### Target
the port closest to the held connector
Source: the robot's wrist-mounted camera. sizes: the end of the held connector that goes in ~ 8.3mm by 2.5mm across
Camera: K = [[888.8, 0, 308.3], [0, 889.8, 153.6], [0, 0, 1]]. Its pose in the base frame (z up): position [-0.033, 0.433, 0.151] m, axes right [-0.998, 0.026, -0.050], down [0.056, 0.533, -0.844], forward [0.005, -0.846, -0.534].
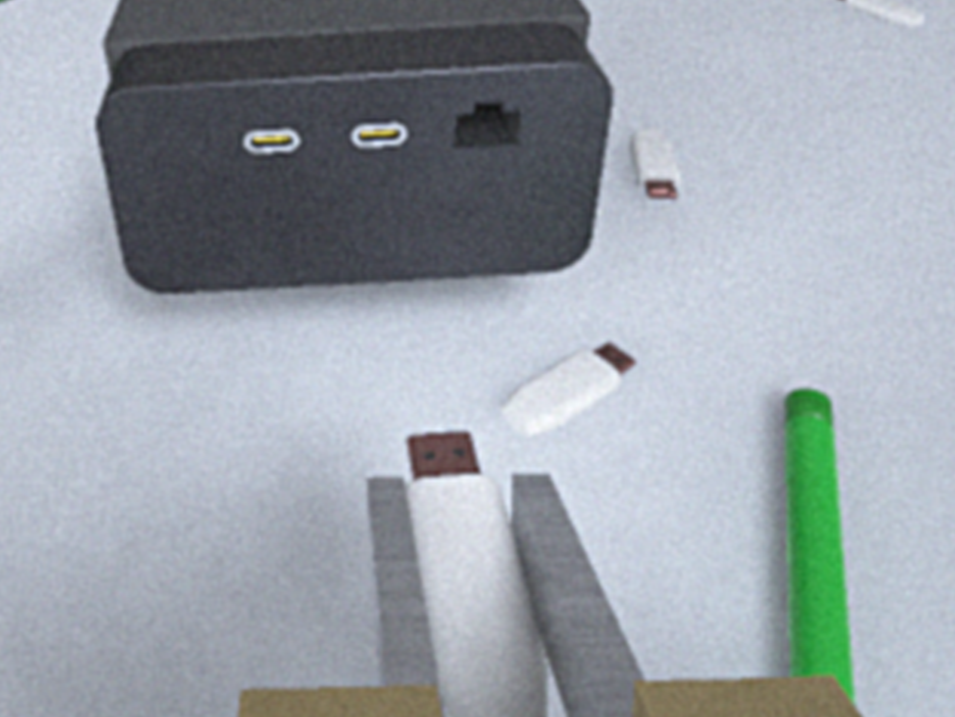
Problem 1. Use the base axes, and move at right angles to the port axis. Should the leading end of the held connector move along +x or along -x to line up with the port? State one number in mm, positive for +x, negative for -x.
0.7

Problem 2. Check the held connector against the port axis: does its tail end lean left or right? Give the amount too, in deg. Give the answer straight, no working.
right, 1.5 degrees

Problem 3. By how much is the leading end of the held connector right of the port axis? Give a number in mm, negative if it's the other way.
0.6

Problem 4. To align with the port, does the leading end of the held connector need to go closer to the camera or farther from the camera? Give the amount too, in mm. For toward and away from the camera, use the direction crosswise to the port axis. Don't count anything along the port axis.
closer, 1.2 mm

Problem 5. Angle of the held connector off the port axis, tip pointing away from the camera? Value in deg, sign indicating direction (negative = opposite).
-5.7

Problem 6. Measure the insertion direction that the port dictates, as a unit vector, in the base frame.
[0.00, -1.00, 0.00]

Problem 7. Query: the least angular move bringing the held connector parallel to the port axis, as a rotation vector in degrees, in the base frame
[5, 0, -2]

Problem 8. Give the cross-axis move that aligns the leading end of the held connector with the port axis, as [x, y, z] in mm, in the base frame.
[0.7, 0.0, 1.1]
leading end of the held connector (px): (438, 436)
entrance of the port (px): (379, 135)
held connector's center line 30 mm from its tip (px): (496, 702)
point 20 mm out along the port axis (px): (390, 195)
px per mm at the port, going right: 5.3
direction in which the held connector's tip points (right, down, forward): [-0.07, -0.61, 0.79]
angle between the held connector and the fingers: 26.2 degrees
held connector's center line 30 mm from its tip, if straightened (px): (485, 689)
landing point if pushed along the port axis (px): (383, 139)
